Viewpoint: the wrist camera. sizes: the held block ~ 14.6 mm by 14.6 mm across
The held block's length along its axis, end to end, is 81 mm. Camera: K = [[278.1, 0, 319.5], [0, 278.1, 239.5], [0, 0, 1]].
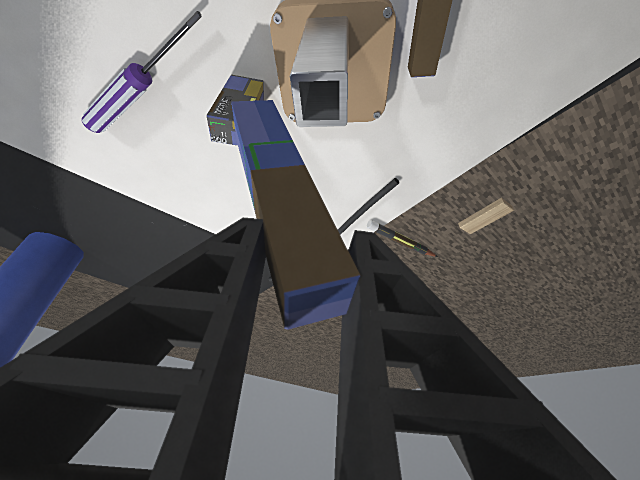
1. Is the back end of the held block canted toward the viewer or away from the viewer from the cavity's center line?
toward
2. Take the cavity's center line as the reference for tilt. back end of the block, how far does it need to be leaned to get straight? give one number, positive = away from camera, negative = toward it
+9.9°
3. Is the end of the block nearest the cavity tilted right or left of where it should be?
left
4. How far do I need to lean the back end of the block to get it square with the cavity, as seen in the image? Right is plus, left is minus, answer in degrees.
-19.7°
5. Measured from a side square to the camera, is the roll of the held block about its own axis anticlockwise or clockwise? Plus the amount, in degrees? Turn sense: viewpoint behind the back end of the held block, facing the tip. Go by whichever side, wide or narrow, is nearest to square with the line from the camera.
14.8° clockwise
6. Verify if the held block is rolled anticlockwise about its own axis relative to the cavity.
no
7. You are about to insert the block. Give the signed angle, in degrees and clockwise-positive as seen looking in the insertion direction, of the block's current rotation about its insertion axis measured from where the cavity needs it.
+9.4°
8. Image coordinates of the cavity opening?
(320, 101)
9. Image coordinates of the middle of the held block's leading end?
(253, 120)
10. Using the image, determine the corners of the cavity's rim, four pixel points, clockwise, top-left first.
(298, 81), (339, 80), (339, 119), (302, 120)
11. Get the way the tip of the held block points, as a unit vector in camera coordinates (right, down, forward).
[-0.31, -0.72, 0.61]
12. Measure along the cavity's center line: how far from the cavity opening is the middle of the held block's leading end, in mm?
19 mm
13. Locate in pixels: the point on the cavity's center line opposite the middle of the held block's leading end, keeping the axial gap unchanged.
(316, 125)
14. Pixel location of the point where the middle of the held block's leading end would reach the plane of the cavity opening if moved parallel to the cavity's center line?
(263, 96)
